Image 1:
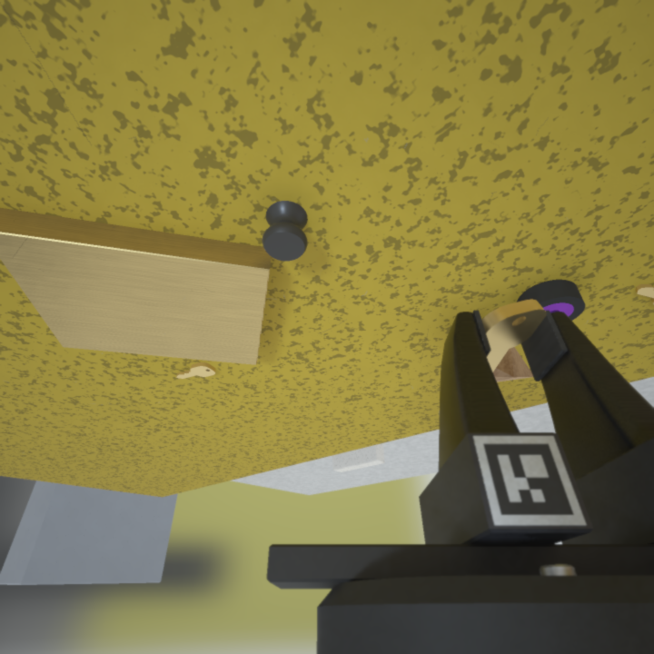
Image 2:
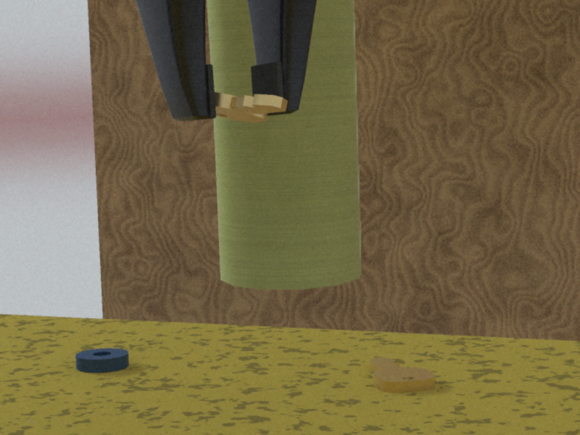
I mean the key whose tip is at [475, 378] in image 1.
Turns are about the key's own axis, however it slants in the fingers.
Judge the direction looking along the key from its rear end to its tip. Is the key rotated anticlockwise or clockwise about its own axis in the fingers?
anticlockwise

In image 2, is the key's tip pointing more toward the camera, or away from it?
toward
